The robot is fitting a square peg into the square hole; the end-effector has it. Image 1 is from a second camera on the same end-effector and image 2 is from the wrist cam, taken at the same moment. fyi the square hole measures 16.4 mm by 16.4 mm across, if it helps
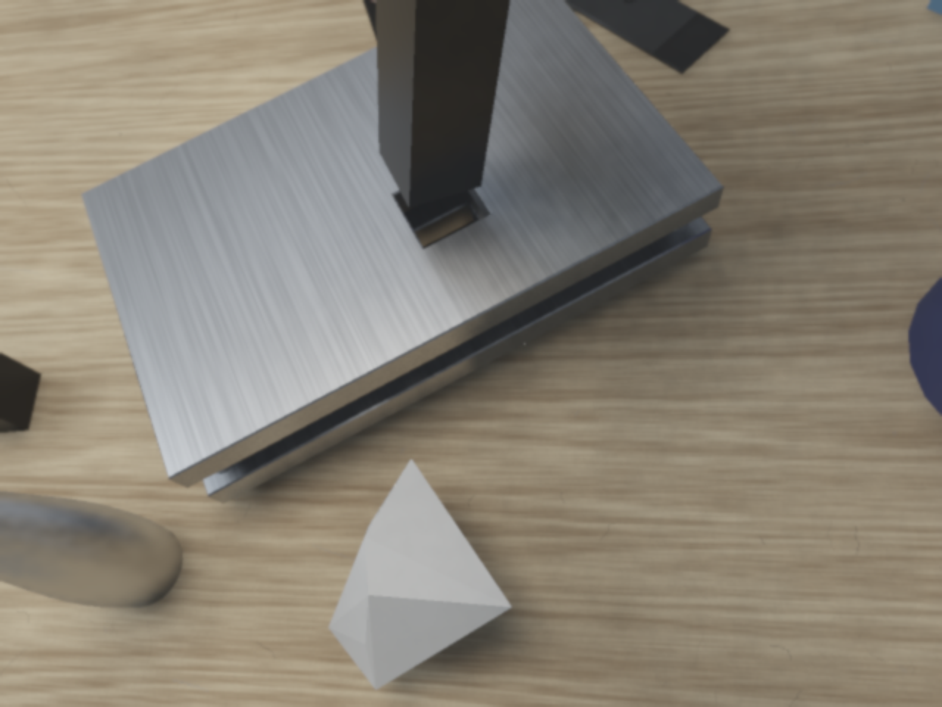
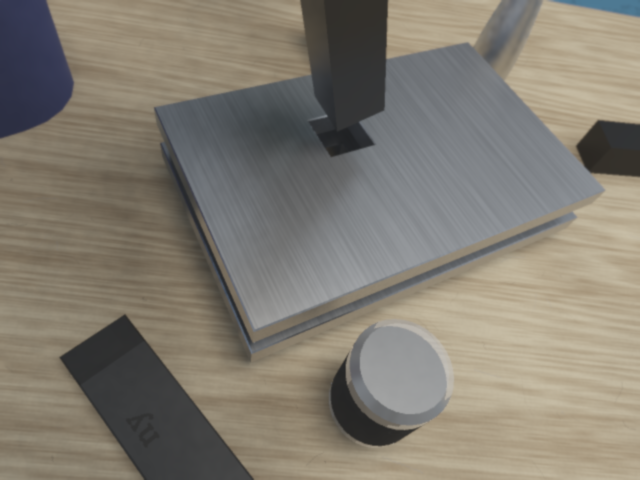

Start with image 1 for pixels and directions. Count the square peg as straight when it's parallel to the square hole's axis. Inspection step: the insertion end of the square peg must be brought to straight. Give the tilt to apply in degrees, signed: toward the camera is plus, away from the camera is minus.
-2°
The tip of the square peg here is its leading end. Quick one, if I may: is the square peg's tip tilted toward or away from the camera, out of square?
Toward
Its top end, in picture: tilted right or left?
right
